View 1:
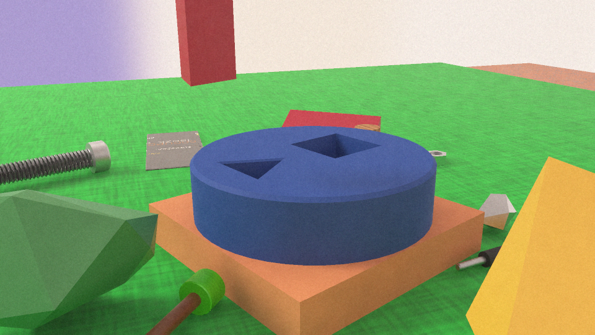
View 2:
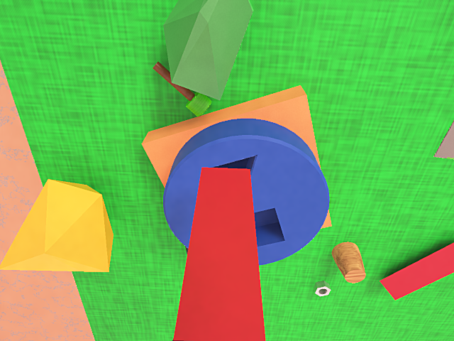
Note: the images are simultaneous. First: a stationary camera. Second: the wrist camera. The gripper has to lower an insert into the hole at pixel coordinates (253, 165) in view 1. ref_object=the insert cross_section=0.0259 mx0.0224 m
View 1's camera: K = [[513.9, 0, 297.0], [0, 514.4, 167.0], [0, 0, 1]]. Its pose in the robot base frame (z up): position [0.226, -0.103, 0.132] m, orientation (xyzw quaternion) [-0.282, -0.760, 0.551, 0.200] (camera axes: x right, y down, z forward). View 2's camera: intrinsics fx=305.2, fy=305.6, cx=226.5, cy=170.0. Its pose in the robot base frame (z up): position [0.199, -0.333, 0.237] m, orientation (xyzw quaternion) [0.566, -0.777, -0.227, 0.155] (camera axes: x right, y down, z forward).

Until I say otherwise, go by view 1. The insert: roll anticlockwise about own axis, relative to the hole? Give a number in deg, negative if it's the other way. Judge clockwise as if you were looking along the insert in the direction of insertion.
-20

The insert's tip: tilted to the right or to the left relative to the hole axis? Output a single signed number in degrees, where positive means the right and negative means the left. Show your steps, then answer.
Tip at (203, 80)
30 mm back along its center line: (198, 9)
If it were straight, that would be at (198, 9)
The difference has a component of 0.0 px to the right
At about 2.42 px/mm, that's 0.0 / 2.42 = 0.0 mm
Its rear end leans asin(0.0 / 30) = 0° that way
=> 0

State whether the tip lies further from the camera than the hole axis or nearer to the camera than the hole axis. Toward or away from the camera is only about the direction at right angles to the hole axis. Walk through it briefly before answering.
View 1: tip at (203, 80), hole at (253, 165)
View 2: tip at (225, 179), hole at (237, 173)
Let g be the gap along the axis, d the offset away from view 1's camera, and s the offset to the right in view 1
s ≈ -21.2 mm
In view 1 it looks 37.8 mm out along the axis: 0.95 g + 0.31 d + 0.01 s = 37.8
In view 2 it looks -6.6 mm across the axis (right is positive): 0.96 d - 0.29 s = -6.6
Solving: g = 44.3 mm, d = -13.3 mm
=> nearer
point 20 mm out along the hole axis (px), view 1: (252, 126)
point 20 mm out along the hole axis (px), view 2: (237, 189)
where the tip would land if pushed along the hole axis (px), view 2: (226, 143)
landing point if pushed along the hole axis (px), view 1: (209, 176)
